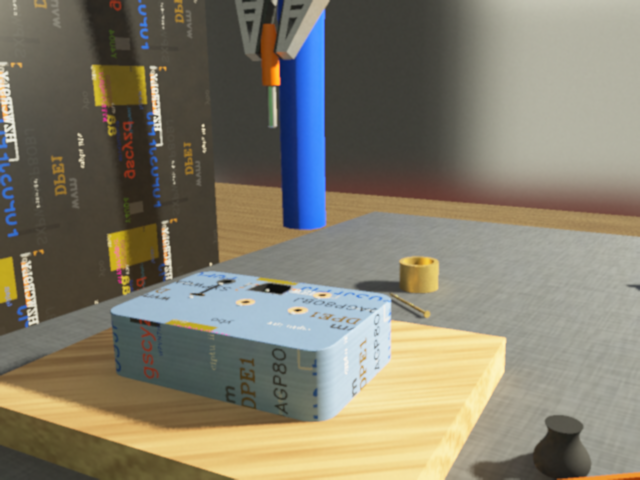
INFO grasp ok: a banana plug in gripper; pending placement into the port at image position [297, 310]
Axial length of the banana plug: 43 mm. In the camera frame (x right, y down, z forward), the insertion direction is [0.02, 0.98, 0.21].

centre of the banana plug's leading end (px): [272, 127]
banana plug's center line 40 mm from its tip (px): [269, 32]
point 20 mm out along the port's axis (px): [296, 269]
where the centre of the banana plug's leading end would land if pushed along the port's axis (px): [278, 311]
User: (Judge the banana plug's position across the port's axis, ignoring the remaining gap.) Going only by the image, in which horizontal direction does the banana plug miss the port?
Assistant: Leftward
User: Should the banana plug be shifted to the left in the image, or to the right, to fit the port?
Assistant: It should be shifted to the right.
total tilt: 1°
